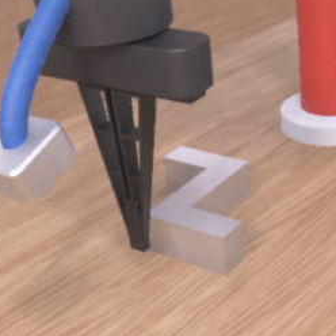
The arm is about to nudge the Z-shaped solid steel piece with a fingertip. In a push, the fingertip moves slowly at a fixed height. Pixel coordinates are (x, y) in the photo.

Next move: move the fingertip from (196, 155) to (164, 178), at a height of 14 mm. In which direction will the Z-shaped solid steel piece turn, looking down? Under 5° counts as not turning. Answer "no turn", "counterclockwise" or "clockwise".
counterclockwise
